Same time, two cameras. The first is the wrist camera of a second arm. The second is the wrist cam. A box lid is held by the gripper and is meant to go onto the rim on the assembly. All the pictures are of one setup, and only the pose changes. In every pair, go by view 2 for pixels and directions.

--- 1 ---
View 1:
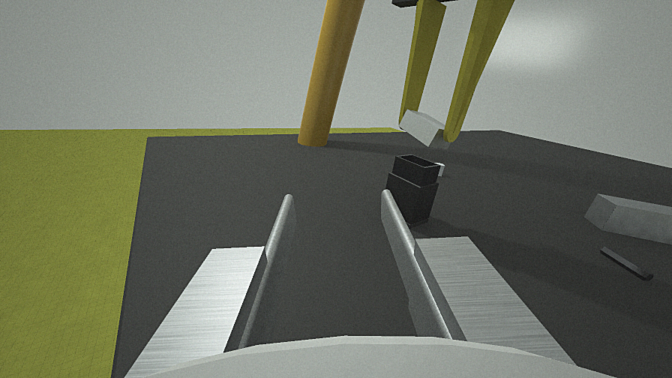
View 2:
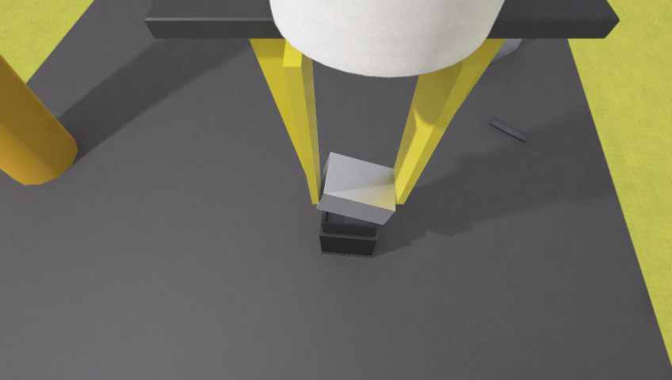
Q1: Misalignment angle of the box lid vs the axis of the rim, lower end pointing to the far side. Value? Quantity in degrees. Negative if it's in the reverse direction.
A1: -7.3

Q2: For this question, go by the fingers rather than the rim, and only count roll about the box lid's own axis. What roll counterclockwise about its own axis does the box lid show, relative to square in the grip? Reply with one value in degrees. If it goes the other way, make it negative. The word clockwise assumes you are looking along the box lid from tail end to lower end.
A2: -7.1

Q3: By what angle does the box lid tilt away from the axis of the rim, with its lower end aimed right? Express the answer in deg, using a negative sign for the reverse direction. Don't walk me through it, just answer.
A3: -14.0

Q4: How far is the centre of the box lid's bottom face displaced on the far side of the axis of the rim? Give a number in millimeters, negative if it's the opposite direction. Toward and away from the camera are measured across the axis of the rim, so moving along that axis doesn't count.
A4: -3
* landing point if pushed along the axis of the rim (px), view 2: (351, 211)
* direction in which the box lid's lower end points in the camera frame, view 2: [-0.25, 0.53, 0.81]

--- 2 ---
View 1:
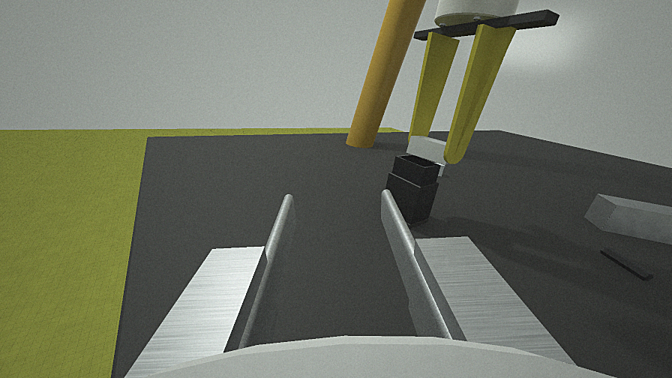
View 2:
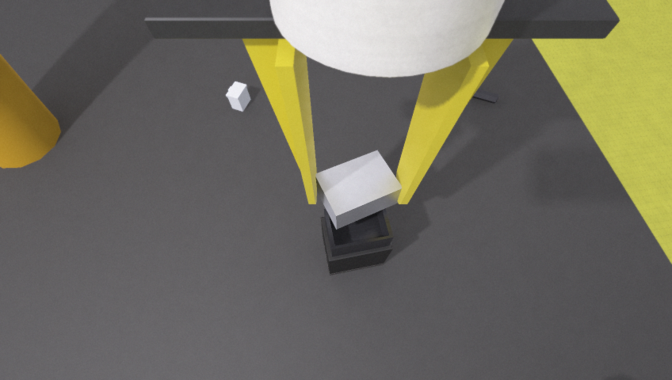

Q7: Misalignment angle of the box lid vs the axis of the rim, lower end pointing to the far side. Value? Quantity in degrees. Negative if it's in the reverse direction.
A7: -4.7

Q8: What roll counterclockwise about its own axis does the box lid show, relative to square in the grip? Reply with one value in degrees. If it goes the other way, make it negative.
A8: 24.9

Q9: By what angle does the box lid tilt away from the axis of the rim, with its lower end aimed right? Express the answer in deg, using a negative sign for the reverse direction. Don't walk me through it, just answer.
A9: 1.8

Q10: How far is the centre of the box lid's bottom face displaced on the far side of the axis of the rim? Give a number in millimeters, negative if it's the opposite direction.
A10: 15
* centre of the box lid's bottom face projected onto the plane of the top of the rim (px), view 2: (356, 198)
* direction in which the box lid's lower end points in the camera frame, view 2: [0.01, 0.51, 0.86]

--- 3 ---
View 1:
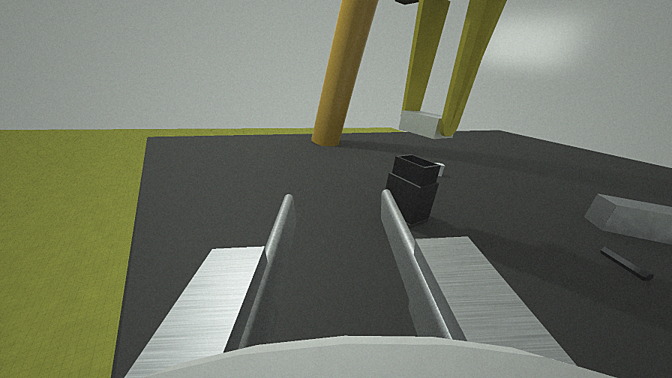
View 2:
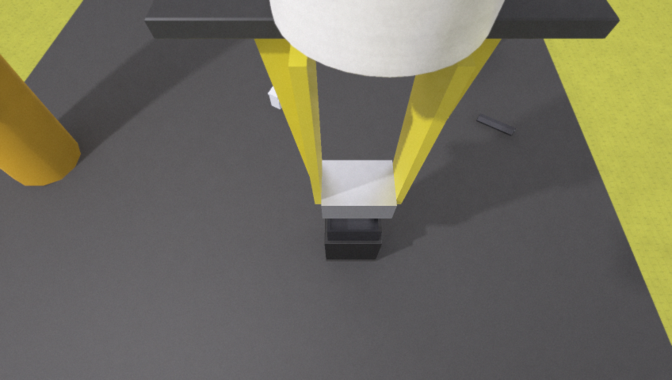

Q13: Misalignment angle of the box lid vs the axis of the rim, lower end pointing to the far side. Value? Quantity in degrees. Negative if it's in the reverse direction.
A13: 0.0

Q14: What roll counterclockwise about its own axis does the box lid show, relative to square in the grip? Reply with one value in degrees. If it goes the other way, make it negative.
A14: 0.0

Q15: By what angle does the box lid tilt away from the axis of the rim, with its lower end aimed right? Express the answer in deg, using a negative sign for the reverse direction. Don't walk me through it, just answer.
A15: 0.0

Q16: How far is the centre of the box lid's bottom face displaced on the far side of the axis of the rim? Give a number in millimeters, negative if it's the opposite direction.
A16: 0
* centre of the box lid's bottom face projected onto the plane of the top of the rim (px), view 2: (354, 214)
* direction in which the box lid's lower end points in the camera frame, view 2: [0.00, 0.47, 0.88]

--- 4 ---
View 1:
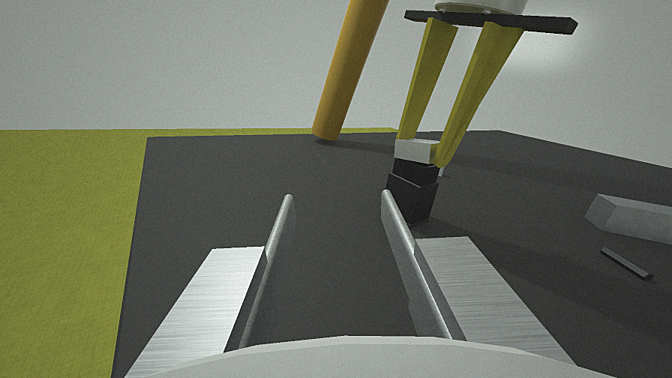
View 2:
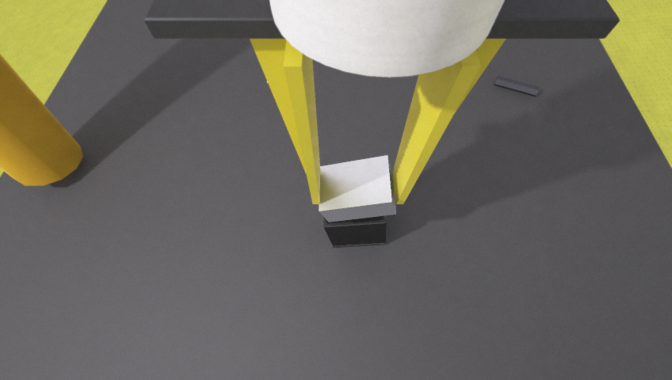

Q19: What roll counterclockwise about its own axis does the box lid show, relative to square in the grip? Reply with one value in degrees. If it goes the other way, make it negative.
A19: 0.1

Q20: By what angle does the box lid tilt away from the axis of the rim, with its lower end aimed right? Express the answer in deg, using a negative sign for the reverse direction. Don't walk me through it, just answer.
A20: 9.4

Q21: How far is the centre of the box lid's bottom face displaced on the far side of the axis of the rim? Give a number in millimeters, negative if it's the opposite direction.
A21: -5
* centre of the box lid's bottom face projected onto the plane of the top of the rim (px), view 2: (361, 198)
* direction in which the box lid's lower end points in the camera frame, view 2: [0.30, 0.44, 0.85]

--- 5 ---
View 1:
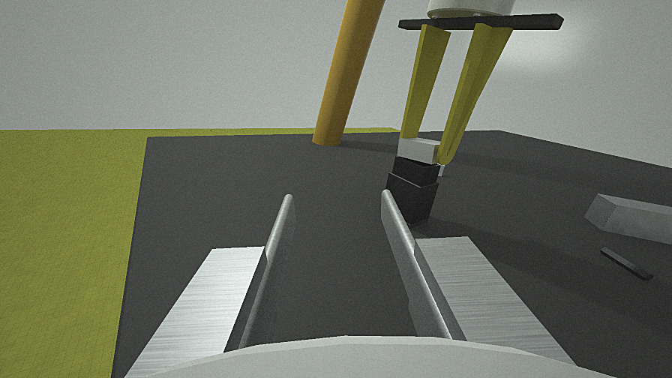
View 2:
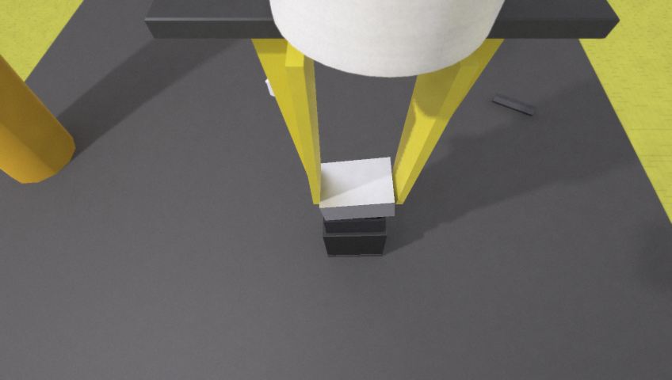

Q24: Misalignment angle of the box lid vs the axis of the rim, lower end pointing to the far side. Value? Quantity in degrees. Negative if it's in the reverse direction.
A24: -0.3

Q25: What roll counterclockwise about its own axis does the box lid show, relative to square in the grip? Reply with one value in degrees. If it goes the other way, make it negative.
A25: -0.1

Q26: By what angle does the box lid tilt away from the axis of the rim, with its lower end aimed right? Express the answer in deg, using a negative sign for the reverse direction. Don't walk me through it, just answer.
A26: 6.2

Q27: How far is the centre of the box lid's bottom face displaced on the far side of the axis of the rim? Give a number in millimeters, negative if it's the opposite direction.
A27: 3
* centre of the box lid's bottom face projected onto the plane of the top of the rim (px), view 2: (358, 198)
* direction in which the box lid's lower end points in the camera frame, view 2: [0.16, 0.48, 0.86]
